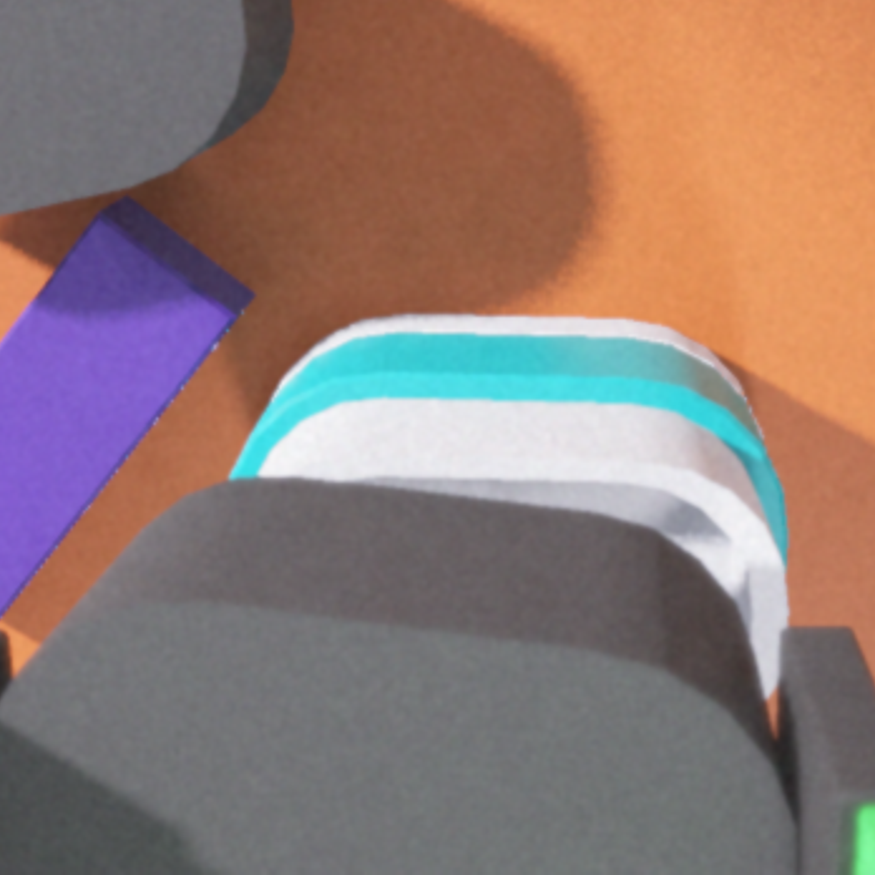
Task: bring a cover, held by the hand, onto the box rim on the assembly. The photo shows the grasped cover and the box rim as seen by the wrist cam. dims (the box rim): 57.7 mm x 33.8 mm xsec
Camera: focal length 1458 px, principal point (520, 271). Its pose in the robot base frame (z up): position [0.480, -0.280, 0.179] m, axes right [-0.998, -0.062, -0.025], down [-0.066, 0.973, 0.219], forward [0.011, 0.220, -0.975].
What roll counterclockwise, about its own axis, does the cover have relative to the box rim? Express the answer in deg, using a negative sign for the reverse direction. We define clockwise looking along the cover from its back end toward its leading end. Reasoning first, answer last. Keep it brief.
Across its leading end, its midline runs from (102, 640) to (754, 723)
Matched to the box rim, that would run from (102, 666) to (756, 695)
So it's rolled about 5° clockwise
=> -5
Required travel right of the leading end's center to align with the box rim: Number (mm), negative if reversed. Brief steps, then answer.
Leading end at (425, 681), box rim at (498, 618)
Gap along the axis ≈ 12.1 mm
Pushed straight on, it lands at (436, 621)
Its miss has a component of 61.1 px left
Scale that way ≈ 9.96 px/mm
Offset = 61.1 / 9.96 = 6.1 mm
=> 6.1
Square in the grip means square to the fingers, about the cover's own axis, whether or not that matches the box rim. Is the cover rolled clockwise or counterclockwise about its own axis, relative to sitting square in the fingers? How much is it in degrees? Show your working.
Across its leading end, its midline runs from (102, 640) to (754, 723)
Square in the fingers, that would run from (103, 675) to (757, 686)
So it's rolled about 7° clockwise
=> clockwise, 7°
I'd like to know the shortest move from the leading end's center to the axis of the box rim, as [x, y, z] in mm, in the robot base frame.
[-6.2, -0.8, 0.0]
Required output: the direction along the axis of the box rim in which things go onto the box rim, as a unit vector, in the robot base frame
[0.00, 0.00, -1.00]
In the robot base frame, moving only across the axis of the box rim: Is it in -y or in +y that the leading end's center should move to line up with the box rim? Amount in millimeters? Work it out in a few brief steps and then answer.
Move right ≈ 6.1 mm, along [-1.00, 0.07, 0.00]
Move away from the camera ≈ -1.3 mm, along [0.07, 1.00, 0.00]
y: 6.1 × 0.07 + -1.3 × 1.0 = -0.9 mm
=> -y, 0.9 mm
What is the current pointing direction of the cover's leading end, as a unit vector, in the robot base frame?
[-0.04, 0.03, -1.00]
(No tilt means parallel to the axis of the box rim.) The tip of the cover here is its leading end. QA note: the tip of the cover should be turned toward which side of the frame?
Left
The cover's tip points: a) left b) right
b
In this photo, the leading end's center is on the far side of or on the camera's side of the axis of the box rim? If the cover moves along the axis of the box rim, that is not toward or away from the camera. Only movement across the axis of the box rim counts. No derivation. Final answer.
far side
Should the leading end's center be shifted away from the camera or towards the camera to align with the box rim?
towards
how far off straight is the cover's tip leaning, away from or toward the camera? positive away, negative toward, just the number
+2°
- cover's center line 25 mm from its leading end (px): (385, 833)
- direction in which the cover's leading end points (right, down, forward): [0.06, -0.18, 0.98]
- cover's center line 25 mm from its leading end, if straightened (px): (396, 844)
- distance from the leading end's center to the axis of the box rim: 6.3 mm
